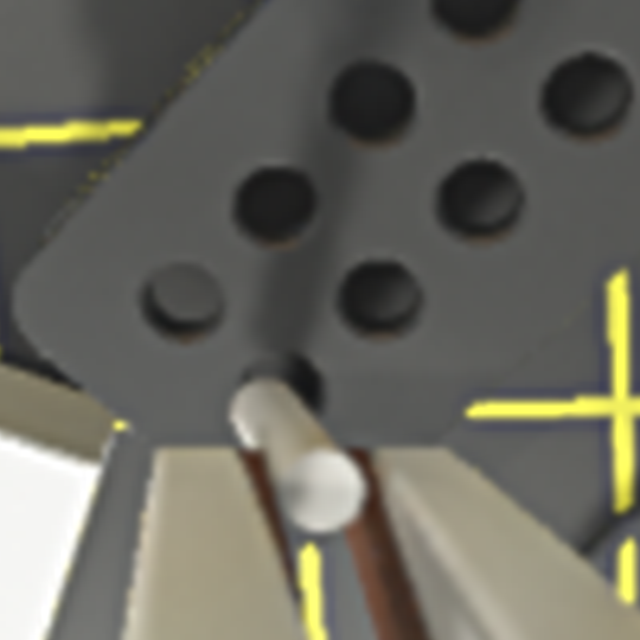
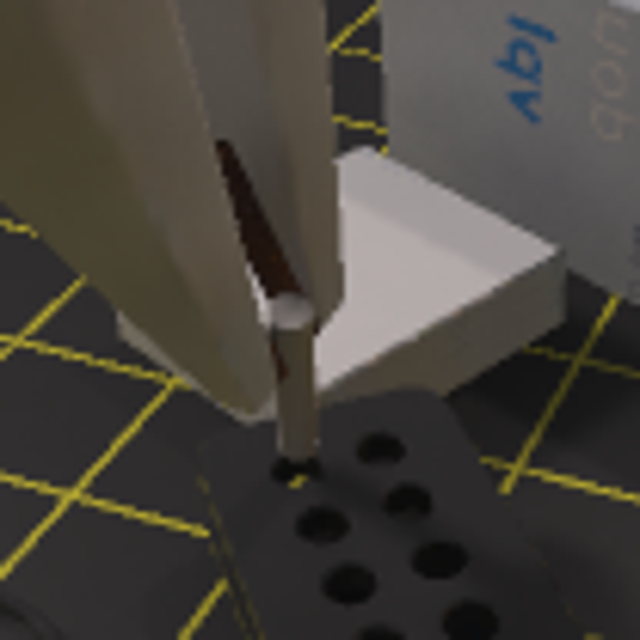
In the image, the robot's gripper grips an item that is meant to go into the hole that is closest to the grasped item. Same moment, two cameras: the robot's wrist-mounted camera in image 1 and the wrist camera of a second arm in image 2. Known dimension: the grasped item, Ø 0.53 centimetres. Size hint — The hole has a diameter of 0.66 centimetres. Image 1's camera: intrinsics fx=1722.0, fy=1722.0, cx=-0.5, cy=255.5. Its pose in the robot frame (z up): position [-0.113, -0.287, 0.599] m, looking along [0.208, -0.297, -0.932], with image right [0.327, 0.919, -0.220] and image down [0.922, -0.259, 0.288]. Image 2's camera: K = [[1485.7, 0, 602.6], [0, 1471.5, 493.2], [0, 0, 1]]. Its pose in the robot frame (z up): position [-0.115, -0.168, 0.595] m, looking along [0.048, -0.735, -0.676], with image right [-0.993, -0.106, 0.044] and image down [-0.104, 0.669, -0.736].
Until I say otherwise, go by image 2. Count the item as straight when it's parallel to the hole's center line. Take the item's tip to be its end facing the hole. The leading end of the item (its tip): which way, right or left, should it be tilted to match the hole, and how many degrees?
Right, 2°

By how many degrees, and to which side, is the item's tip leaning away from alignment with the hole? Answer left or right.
2 degrees, left

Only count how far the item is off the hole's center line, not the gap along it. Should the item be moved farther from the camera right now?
No

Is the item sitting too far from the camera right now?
Yes

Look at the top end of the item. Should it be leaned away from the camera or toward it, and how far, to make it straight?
Away from the camera, 16 degrees

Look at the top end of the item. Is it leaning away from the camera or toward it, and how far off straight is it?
Toward the camera, 16 degrees

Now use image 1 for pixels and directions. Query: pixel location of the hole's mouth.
(284, 390)

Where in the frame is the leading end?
(265, 411)

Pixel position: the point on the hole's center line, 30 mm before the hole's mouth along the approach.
(255, 550)

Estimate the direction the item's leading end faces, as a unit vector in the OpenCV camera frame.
[0.02, -0.10, 0.99]

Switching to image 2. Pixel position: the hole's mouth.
(299, 469)

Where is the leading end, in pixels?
(298, 443)

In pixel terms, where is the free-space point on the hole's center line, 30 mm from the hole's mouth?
(275, 283)

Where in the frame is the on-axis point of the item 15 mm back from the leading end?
(294, 377)

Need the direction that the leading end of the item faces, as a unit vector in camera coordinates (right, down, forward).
[-0.14, 0.53, 0.84]

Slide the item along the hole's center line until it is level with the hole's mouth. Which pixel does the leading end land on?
(300, 462)

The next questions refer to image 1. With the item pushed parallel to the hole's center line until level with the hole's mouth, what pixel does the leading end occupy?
(268, 397)

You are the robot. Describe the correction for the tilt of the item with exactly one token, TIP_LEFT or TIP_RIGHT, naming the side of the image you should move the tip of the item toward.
TIP_RIGHT

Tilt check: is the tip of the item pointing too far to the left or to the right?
left

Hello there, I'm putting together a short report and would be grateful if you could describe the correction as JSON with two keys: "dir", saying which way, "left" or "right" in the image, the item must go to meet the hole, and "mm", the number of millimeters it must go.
{"dir": "right", "mm": 1.2}

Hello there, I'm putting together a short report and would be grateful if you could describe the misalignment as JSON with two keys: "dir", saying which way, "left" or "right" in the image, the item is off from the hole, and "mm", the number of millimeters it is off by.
{"dir": "left", "mm": 1.2}
